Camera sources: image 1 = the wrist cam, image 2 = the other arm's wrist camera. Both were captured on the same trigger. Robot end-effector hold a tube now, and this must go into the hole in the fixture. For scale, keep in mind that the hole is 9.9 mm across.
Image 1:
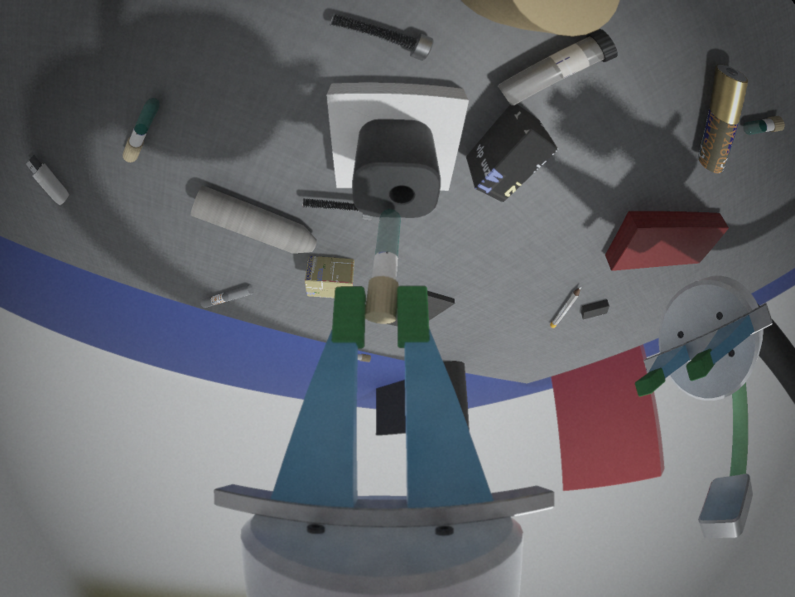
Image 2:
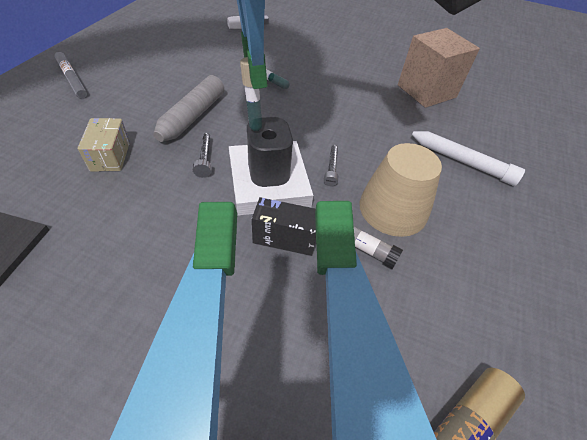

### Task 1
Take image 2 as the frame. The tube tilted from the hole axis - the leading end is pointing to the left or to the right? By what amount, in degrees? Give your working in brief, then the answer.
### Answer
Leading end at (256,129)
30 mm back along its center line: (252,88)
If it were straight, that would be at (255,90)
The difference has a component of 3.4 px to the left
At about 1.63 px/mm, that's 3.4 / 1.63 = 2.1 mm
Its tail end leans asin(2.1 / 30) = 4° that way, so its leading end points to the right
=> 4° right
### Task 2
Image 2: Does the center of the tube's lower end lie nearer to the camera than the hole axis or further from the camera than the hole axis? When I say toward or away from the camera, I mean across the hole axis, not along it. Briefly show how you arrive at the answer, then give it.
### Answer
Image 2: leading end at (256,129), hole at (269,134)
Image 1: leading end at (391,211), hole at (401,195)
Let g be the gap along the axis, d the offset away from image 2's camera, and s the offset to the right in image 2
s ≈ -8.7 mm
In image 2 it looks 2.7 mm out along the axis: 0.78 g + 0.63 d + 0.01 s = 2.7
In image 1 it looks -4.6 mm across the axis (right is positive): -0.97 d + 0.23 s = -4.6
Solving: g = 1.4 mm, d = 2.7 mm
=> further
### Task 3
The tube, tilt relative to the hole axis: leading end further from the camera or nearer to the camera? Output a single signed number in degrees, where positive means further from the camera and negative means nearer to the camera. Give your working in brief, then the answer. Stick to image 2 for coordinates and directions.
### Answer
If it were straight, the tube would be seen about 52° from end-on
It's seen about 56° from end-on
Its tail end leans 56 - 52 = 4° further from the camera, so its leading end points nearer to the camera
=> -4
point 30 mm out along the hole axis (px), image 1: (403,254)
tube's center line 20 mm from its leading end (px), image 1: (386,251)
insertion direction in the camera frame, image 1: [-0.01, -0.88, 0.47]
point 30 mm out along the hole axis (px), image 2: (269,95)
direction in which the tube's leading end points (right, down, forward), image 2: [0.01, 0.67, 0.75]
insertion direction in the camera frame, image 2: [-0.06, 0.62, 0.79]
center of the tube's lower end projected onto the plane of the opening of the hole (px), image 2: (256,131)
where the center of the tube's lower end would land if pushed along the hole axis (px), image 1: (391,209)
